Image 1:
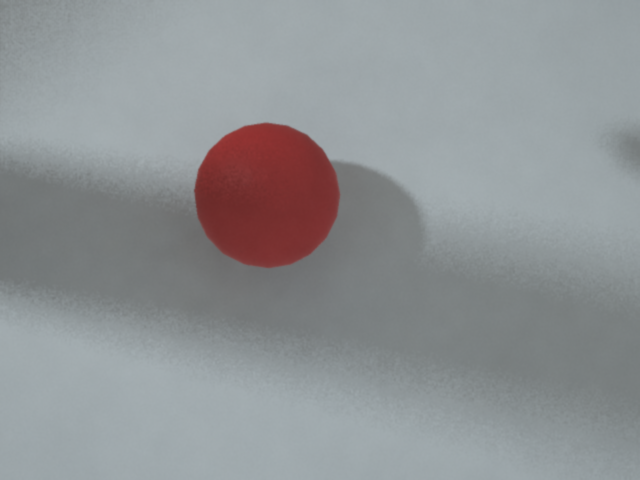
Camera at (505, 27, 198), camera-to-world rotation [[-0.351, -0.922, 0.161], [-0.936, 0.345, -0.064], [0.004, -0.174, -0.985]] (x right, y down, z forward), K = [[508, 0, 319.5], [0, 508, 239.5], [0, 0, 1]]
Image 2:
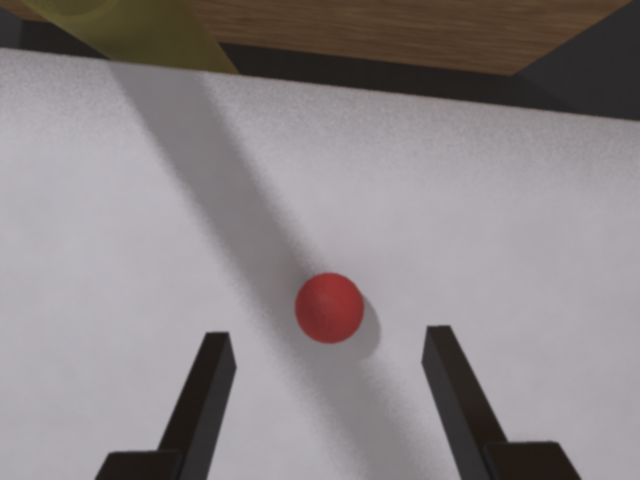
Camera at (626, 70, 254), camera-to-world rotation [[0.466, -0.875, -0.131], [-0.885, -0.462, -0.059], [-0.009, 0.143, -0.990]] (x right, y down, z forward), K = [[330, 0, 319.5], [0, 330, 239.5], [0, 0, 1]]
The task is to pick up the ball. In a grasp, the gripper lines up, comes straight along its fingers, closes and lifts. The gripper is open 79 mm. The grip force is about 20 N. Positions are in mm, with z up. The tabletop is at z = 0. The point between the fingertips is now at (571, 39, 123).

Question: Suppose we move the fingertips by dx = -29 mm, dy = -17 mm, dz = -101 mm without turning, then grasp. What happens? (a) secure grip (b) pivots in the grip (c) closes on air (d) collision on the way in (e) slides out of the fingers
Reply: a

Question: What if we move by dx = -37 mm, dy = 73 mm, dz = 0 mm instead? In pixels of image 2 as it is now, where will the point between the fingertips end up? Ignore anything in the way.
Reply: (133, 340)

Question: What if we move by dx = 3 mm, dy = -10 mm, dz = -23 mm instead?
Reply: (348, 326)

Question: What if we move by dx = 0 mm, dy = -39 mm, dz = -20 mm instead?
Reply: (398, 361)

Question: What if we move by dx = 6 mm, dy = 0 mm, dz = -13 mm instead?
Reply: (333, 320)

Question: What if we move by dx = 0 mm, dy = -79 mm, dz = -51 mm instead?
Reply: (445, 364)

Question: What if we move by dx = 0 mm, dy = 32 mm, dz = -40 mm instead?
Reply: (273, 283)

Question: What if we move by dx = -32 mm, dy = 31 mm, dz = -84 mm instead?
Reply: (264, 307)

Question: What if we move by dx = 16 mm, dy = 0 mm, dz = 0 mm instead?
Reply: (346, 311)
